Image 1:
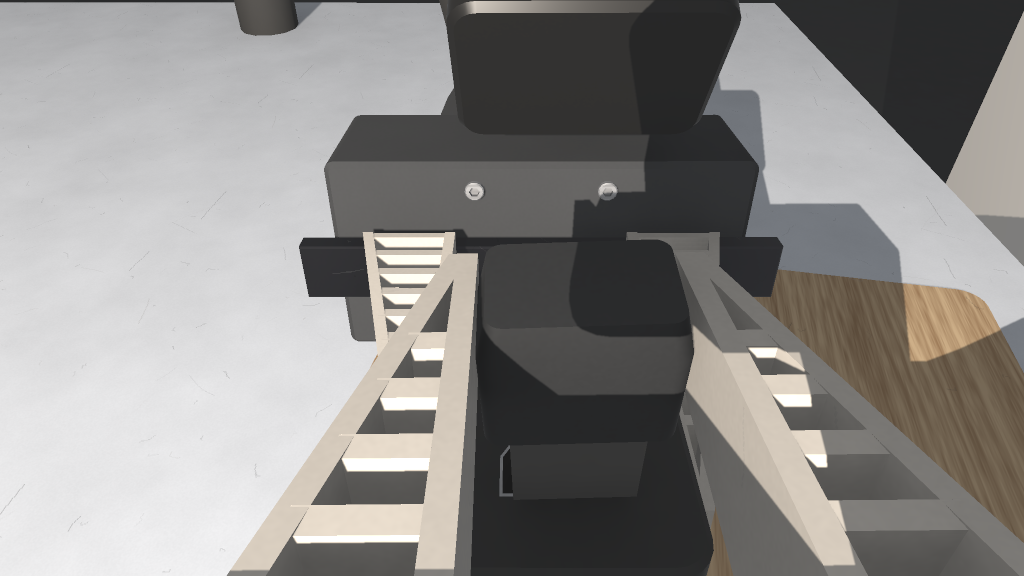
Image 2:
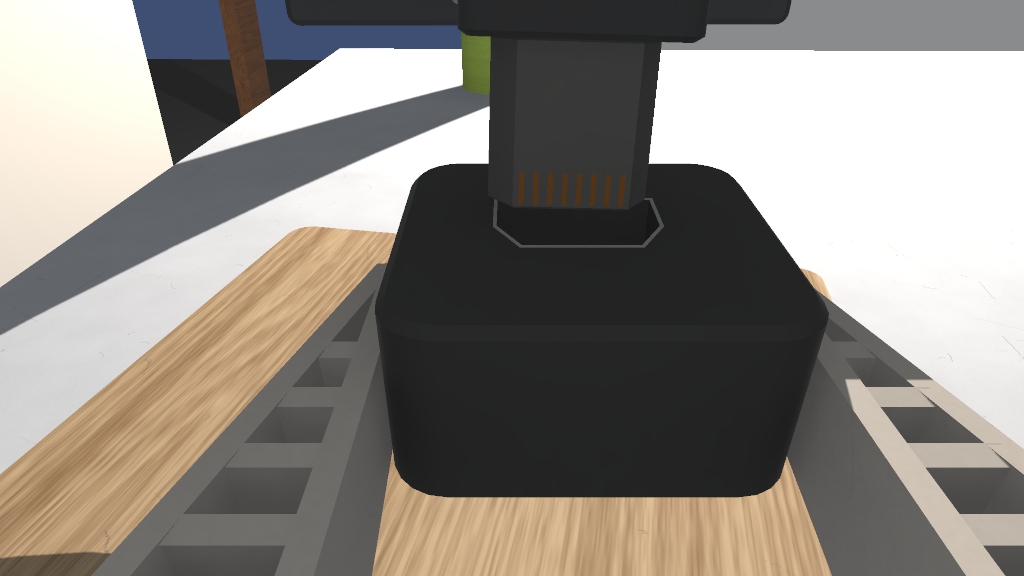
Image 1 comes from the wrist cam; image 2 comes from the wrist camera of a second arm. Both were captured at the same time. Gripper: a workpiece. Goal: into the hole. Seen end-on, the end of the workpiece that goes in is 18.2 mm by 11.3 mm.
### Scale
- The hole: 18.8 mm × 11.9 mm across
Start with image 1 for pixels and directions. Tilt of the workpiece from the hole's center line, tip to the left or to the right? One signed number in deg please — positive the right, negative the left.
0.6
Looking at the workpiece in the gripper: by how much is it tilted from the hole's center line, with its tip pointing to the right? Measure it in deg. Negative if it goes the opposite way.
0.6
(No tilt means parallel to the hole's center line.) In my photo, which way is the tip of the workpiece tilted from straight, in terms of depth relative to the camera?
Away from the camera
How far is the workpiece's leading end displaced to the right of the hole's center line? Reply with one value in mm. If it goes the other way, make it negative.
1.6
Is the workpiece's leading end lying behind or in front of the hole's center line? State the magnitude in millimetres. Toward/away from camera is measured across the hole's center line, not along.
2.0 mm in front
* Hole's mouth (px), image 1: (562, 463)
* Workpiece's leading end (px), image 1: (572, 465)
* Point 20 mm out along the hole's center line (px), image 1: (567, 368)
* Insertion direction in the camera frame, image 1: [0.00, 0.81, 0.58]
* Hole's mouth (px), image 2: (577, 221)
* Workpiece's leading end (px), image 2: (565, 196)
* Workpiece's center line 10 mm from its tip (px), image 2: (571, 109)
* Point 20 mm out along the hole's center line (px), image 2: (587, 42)
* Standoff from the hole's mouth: 2.1 mm
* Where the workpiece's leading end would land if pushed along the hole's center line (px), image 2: (564, 213)
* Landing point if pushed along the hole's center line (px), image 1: (571, 474)
